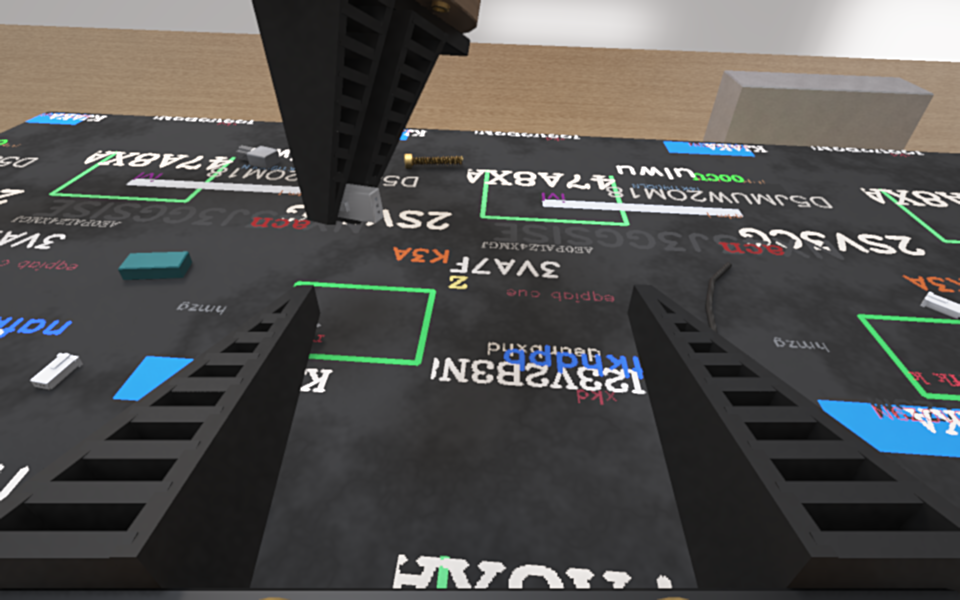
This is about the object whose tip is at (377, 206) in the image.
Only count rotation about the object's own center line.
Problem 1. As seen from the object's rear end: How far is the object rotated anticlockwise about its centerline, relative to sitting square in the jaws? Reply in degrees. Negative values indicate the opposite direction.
-26
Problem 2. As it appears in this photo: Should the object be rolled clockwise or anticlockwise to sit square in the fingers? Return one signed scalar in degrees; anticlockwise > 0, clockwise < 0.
-26
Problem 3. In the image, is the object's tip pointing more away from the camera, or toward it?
Toward
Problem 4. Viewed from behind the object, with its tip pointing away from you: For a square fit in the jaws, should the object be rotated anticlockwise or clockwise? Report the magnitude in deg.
Anticlockwise, 26°
